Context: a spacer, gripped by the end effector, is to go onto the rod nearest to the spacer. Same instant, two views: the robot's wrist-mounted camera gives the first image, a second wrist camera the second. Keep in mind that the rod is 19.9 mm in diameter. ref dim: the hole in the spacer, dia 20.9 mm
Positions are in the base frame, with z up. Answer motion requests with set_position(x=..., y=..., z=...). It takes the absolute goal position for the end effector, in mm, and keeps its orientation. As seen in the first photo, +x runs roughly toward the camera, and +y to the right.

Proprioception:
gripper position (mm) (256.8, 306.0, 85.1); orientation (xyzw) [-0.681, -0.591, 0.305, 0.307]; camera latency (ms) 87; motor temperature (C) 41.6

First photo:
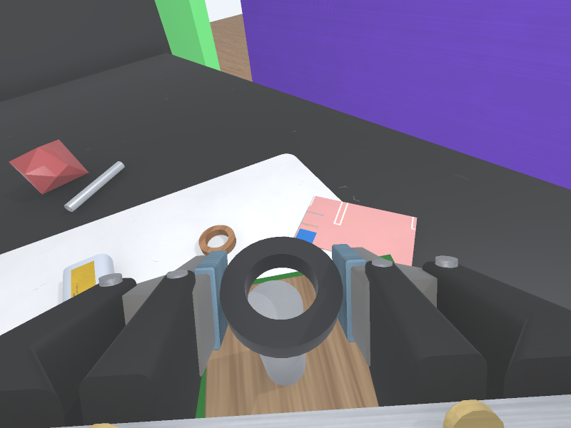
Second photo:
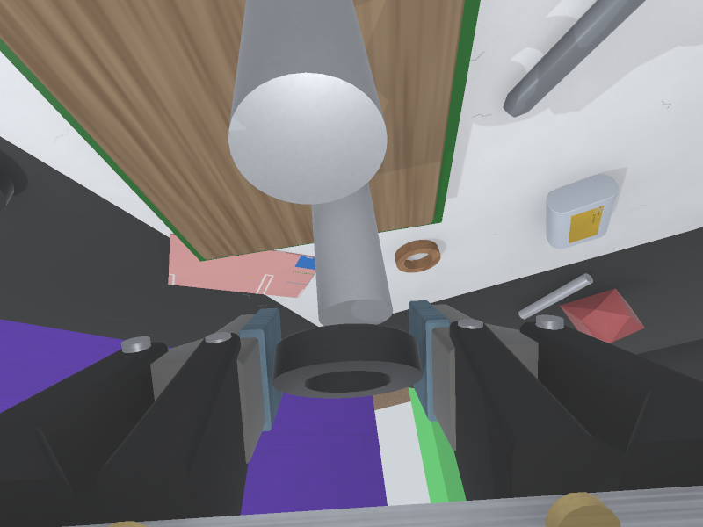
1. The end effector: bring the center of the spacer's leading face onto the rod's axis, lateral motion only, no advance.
set_position(x=254.6, y=302.7, z=85.1)
